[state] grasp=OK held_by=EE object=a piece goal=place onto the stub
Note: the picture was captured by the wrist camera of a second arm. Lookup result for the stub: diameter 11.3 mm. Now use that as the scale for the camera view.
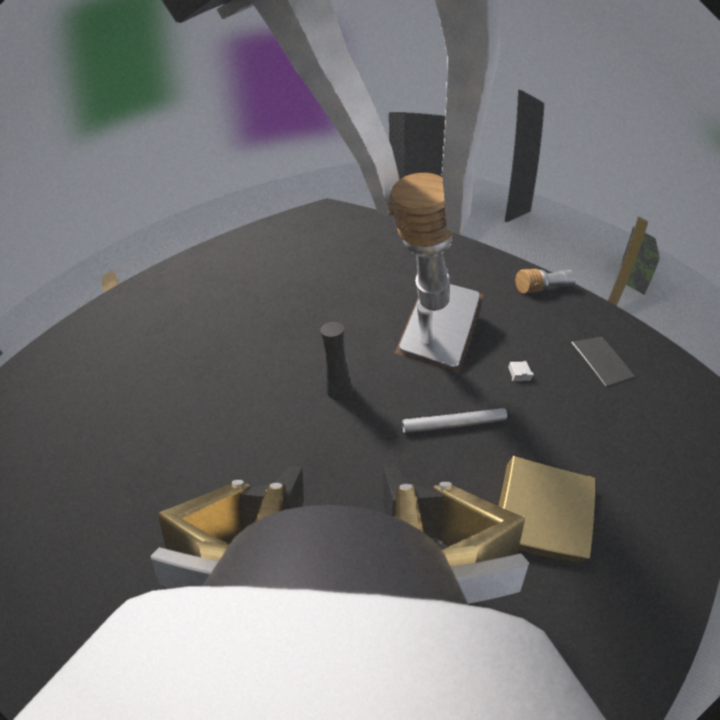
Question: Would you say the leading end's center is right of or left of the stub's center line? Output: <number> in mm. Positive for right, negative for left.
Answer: +6.8
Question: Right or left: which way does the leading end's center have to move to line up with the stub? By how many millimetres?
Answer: 6.8 mm left
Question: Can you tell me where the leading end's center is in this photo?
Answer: (434,297)
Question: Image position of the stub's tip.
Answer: (424,306)
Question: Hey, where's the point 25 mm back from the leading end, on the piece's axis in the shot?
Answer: (432,274)
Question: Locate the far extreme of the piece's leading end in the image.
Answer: (433,284)
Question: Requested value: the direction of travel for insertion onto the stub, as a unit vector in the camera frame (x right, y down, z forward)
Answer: [0.25, 0.40, 0.88]
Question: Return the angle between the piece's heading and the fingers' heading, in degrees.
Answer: 0.0
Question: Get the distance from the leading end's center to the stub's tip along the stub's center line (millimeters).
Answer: 12.0
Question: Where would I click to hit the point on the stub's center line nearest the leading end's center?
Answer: (424,296)
